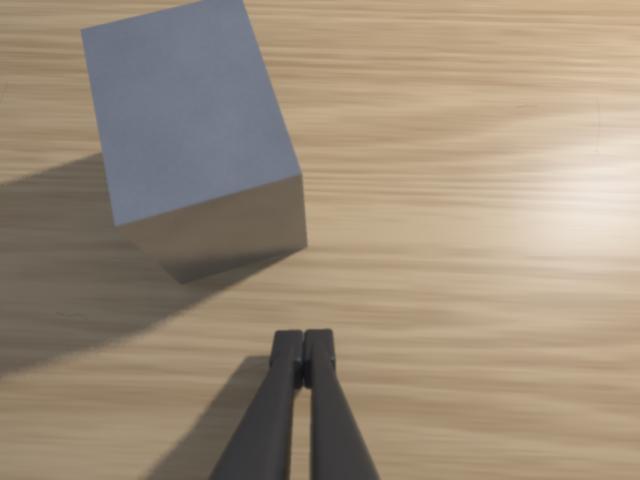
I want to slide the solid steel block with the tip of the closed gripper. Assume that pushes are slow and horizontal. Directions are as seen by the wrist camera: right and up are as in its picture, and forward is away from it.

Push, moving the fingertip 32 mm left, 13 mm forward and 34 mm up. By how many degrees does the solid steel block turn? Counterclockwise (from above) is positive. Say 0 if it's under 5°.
-17

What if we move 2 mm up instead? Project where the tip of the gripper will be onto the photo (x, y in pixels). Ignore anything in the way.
[304, 336]

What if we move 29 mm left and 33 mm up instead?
[210, 233]

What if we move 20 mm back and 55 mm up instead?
[301, 152]
